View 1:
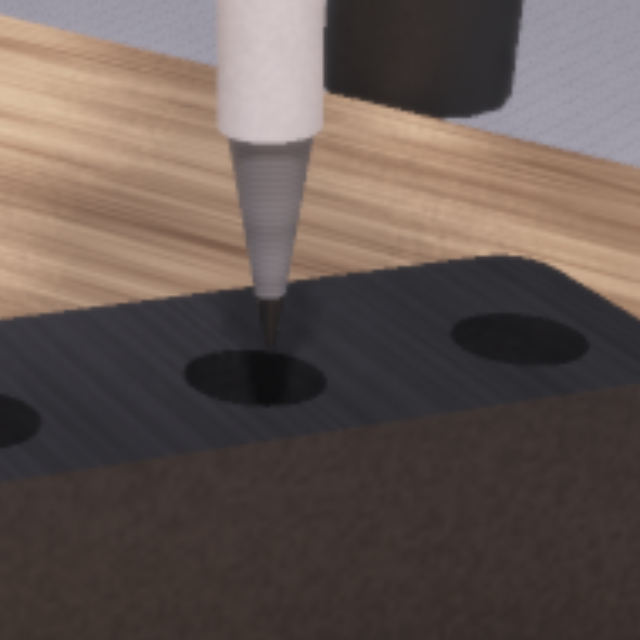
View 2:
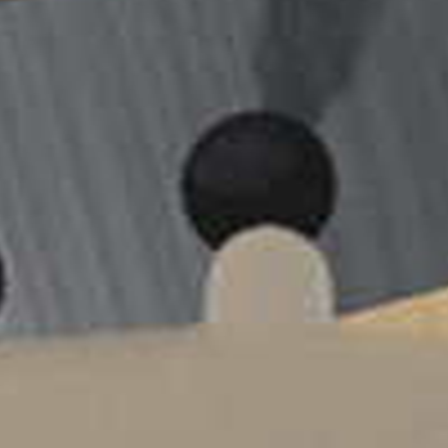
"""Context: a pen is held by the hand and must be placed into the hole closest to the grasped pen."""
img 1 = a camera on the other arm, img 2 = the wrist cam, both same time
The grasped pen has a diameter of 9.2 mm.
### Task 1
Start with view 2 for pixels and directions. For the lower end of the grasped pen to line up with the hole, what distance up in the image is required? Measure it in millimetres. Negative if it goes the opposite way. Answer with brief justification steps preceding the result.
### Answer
Leading end at (268, 227), hole at (259, 187)
Gap along the axis ≈ 4.1 mm
Pushed straight in, it lands at (264, 216)
Its miss has a component of 29.0 px down in the image
Scale that way ≈ 11.64 px/mm
Offset = 29.0 / 11.64 = 2.5 mm
Answer: 2.5

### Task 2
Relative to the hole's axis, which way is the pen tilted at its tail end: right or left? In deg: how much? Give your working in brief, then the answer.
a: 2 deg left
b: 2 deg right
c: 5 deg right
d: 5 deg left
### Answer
Leading end at (268, 227)
20 mm back along its center line: (268, 284)
If it were straight, that would be at (290, 285)
The difference has a component of 21.6 px left
At about 13.17 px/mm, that's 21.6 / 13.17 = 1.6 mm
Its tail end leans asin(1.6 / 20) = 5° that way, so its leading end points right
Answer: d
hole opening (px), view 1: (255, 377)
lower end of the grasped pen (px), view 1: (270, 346)
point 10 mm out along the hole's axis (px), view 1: (263, 276)
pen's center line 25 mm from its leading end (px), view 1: (270, 80)
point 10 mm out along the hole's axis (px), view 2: (268, 213)
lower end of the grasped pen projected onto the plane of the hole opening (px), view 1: (266, 388)
